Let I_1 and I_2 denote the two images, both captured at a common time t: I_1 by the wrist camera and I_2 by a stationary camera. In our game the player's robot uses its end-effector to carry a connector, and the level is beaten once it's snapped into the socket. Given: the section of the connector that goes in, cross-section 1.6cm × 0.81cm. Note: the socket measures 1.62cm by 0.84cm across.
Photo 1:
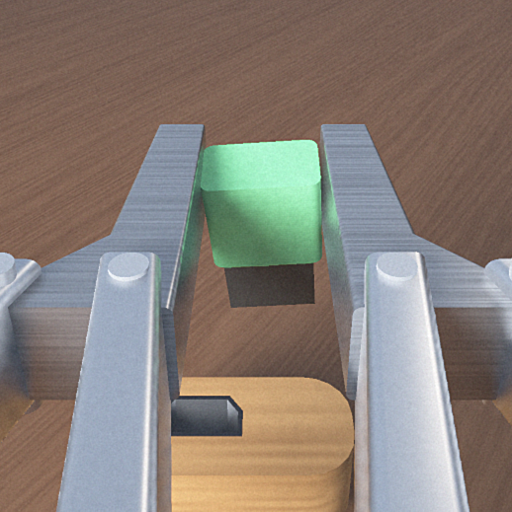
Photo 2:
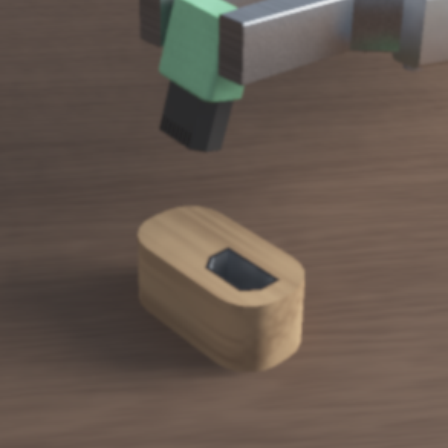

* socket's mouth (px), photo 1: [199, 415]
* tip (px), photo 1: [272, 289]
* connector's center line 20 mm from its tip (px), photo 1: [265, 218]
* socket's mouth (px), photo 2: [238, 271]
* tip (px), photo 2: [186, 138]
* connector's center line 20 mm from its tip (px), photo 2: [205, 59]
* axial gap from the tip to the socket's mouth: 31.1 mm
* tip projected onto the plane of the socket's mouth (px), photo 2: [185, 249]
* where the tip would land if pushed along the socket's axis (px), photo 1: [271, 402]

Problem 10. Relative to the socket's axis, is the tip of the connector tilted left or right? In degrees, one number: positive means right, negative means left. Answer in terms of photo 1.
5

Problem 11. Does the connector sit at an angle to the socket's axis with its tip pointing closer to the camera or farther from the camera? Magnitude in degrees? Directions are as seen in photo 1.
12° farther

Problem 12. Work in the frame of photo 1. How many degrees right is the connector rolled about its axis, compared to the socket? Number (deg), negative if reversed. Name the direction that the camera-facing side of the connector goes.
0

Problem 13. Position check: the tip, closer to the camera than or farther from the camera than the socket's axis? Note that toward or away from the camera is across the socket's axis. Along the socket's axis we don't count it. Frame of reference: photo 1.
farther

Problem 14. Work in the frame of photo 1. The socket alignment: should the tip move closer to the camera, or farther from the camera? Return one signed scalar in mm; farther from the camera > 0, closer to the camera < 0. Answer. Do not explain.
-2.7

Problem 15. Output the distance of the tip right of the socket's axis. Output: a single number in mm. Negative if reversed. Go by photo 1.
15.5

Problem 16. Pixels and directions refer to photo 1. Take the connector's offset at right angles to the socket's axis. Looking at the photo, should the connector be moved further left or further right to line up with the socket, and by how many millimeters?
Further left, 15.5 mm
